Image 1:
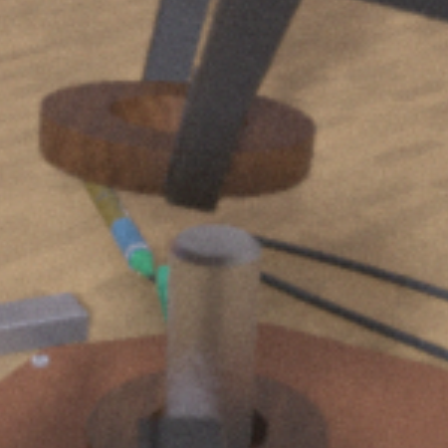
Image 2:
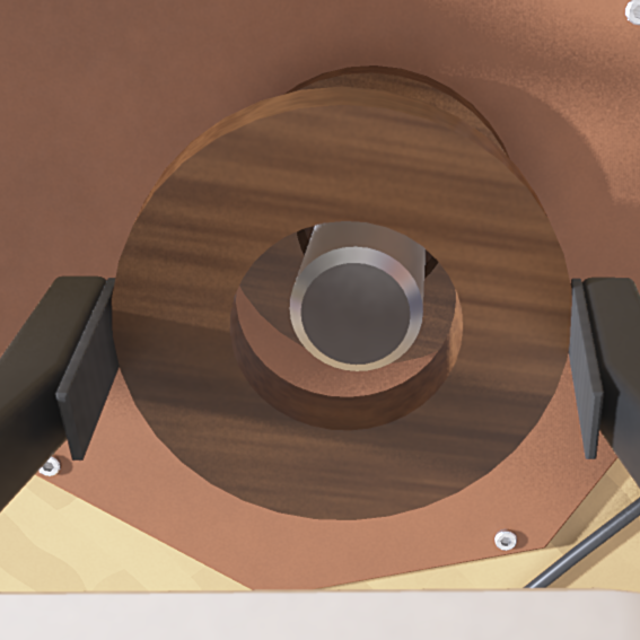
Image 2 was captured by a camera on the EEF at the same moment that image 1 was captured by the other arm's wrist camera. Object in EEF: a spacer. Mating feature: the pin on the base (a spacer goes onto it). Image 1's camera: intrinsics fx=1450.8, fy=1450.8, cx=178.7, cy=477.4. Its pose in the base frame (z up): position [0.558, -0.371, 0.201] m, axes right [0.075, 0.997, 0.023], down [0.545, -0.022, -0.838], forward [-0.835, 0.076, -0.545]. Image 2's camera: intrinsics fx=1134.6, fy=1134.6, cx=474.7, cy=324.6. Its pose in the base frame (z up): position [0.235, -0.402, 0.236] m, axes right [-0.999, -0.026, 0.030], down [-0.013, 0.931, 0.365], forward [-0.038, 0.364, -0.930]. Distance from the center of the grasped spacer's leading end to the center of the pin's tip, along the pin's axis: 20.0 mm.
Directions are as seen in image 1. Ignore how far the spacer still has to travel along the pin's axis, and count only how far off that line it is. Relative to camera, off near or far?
Near
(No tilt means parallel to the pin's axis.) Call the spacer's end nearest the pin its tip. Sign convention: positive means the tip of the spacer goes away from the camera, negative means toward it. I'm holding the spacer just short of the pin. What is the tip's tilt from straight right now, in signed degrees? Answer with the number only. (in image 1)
-4.9
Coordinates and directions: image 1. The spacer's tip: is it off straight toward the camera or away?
Toward, by 4.9°.
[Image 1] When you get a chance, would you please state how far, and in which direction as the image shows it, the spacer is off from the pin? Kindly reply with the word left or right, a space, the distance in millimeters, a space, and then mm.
left 9.7 mm
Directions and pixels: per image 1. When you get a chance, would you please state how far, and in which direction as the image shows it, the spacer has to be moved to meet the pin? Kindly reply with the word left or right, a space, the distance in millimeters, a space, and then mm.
right 9.7 mm
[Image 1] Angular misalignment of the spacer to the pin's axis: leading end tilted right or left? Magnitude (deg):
Left, 3.2°
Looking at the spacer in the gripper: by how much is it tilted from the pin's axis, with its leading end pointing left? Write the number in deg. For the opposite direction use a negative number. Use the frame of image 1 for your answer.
3.2
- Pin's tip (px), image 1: (215, 239)
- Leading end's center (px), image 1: (175, 157)
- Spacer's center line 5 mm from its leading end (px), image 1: (176, 135)
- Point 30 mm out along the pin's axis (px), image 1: (220, 113)
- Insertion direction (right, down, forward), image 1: [-0.02, 0.84, 0.55]
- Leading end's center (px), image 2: (347, 300)
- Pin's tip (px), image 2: (355, 314)
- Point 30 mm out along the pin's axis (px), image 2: (340, 393)
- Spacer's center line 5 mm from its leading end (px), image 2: (347, 315)
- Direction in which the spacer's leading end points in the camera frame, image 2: [-0.11, -0.42, 0.90]
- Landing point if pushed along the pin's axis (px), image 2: (356, 257)
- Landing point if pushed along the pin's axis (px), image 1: (173, 239)
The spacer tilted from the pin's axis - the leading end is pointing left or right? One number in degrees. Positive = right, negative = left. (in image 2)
-5.2
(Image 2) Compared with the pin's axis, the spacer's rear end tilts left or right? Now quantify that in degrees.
Right, 5.2°
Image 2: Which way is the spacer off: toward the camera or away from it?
Toward the camera, 9.6 mm.
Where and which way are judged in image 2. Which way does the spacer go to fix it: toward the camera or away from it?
Away from the camera, 9.6 mm.
